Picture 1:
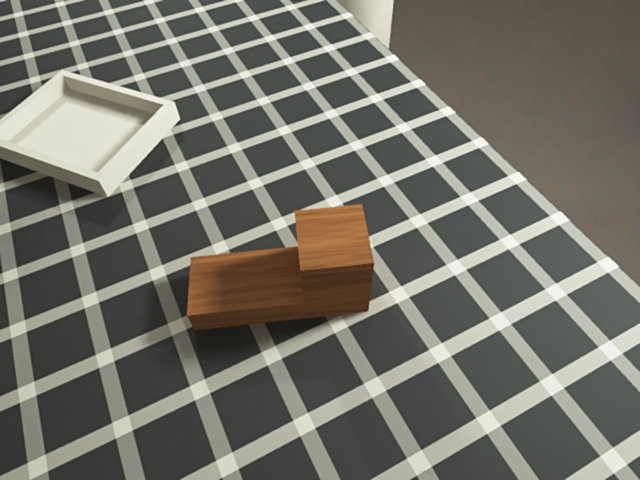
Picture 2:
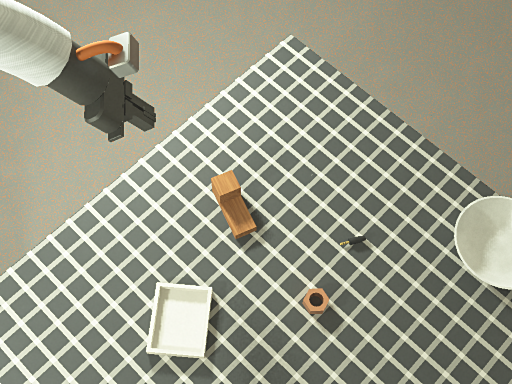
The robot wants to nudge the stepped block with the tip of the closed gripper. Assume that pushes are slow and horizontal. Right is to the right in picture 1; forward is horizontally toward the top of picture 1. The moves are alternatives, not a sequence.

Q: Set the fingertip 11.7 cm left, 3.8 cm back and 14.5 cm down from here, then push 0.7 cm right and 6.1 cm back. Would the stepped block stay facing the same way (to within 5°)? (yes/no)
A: no

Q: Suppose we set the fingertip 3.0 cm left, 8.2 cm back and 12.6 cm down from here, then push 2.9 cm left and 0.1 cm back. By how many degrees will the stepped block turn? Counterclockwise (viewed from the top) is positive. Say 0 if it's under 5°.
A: 0

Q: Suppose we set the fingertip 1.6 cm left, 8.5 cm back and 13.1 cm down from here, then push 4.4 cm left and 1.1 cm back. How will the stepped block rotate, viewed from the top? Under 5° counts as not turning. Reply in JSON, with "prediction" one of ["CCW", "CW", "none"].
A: {"prediction": "CW"}

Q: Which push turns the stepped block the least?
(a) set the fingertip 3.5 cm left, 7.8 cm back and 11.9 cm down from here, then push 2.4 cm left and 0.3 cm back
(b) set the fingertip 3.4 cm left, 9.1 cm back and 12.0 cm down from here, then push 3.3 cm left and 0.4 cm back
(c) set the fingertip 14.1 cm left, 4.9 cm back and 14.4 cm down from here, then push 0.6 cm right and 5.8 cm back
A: (a)
